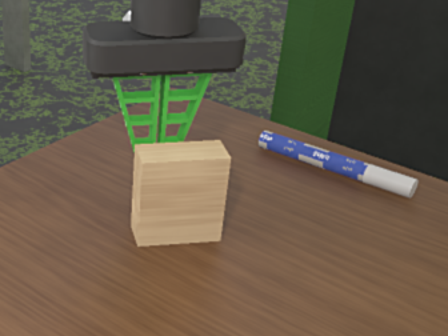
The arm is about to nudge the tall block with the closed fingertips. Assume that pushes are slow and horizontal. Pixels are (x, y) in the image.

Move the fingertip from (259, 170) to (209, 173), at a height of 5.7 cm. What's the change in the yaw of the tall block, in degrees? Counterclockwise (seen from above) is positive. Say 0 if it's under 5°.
-7
